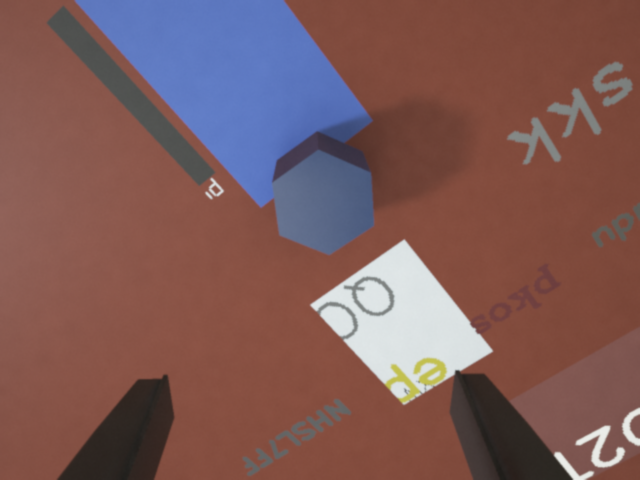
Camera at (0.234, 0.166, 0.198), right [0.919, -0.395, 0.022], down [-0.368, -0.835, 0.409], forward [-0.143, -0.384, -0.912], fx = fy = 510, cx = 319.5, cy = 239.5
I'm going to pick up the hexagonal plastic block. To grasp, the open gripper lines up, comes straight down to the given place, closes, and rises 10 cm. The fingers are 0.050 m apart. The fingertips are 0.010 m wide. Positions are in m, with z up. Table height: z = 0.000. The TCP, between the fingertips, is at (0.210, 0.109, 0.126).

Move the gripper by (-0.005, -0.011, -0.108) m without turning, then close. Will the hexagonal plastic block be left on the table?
No.

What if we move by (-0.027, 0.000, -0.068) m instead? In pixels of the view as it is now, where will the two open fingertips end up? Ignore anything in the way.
(147, 272) and (310, 269)

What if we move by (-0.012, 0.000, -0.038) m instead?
(165, 307) and (365, 304)
